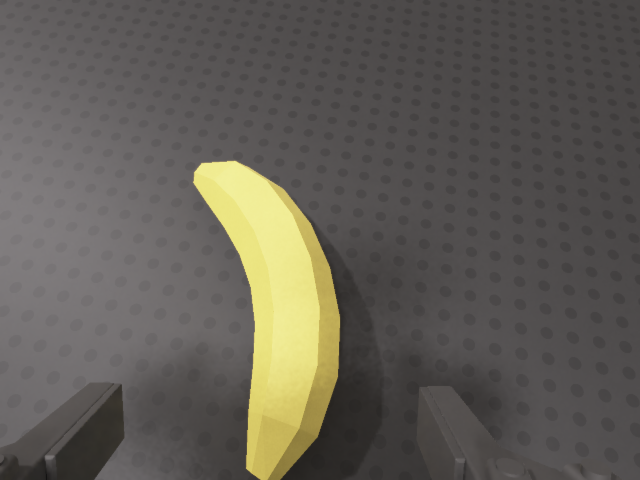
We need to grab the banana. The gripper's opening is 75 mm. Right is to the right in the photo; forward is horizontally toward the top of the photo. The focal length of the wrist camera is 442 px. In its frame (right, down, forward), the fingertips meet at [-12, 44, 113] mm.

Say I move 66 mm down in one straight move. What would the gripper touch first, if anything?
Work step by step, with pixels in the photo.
Path of the gripper's tip: [271, 411] to [284, 429]
Height above the table: 63 mm to -3 mm
After 60 mm, a finger hits the table at [389, 447].
Answer: The table
